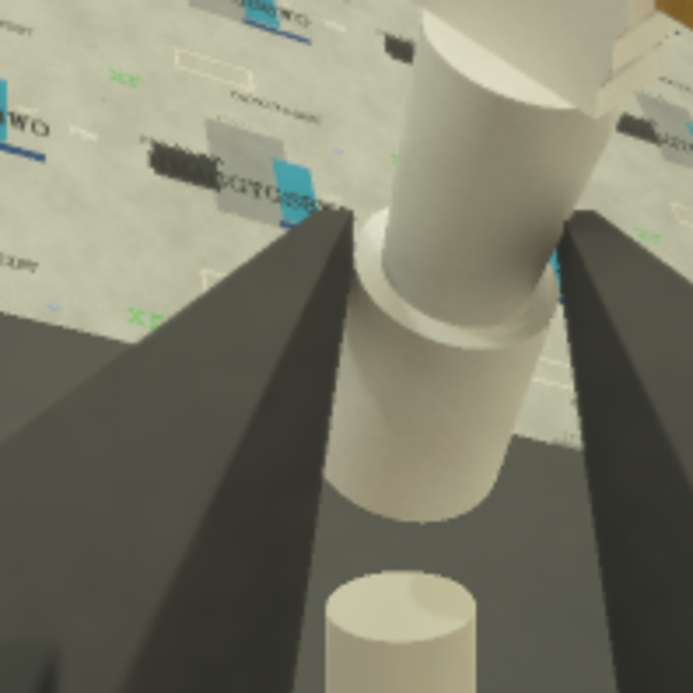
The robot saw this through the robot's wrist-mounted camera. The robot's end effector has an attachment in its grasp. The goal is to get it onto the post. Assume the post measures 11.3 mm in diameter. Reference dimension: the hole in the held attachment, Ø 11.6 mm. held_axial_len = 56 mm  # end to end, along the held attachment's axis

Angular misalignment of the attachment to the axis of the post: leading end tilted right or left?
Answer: left
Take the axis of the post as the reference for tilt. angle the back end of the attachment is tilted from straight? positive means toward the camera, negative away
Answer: +25°
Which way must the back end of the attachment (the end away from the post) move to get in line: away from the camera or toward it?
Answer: Away from the camera
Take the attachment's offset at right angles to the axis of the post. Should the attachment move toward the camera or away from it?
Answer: toward
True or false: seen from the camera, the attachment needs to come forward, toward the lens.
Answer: True
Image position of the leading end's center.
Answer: (402, 442)
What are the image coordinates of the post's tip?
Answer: (401, 605)
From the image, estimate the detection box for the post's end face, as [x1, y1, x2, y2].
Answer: [326, 571, 475, 641]
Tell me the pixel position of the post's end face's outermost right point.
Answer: (475, 604)
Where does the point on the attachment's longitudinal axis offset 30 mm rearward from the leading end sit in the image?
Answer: (499, 136)
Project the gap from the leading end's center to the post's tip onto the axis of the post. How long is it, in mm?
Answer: 11 mm
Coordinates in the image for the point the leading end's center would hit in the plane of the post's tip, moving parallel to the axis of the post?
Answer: (401, 589)
